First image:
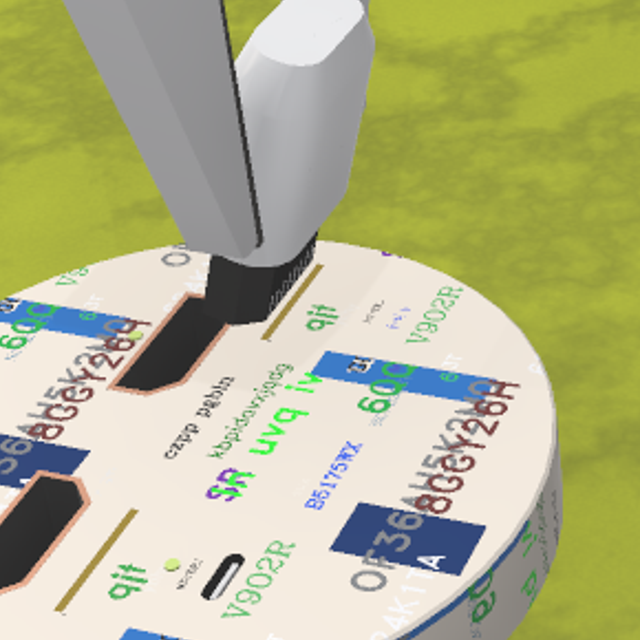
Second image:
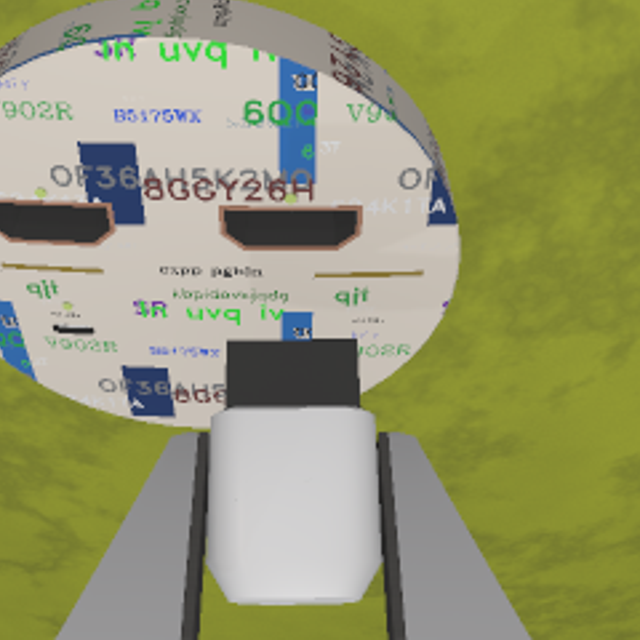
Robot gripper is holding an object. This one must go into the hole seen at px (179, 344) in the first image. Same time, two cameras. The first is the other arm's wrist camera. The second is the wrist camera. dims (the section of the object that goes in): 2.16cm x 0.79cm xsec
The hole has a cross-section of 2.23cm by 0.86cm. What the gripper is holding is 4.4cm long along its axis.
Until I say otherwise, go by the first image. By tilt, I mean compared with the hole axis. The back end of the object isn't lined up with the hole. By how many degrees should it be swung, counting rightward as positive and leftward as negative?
-14.2°

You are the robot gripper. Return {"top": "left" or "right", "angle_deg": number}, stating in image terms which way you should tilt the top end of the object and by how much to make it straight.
{"top": "left", "angle_deg": 14.2}

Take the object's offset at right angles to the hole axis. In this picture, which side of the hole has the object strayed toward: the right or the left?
It has strayed toward the right.

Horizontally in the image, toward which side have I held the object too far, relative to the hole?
The right.

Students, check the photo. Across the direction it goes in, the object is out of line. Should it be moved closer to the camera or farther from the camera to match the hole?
Farther

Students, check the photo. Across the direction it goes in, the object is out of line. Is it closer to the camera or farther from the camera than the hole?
Closer

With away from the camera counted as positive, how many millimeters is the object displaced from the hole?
-8 mm

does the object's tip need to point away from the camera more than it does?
no
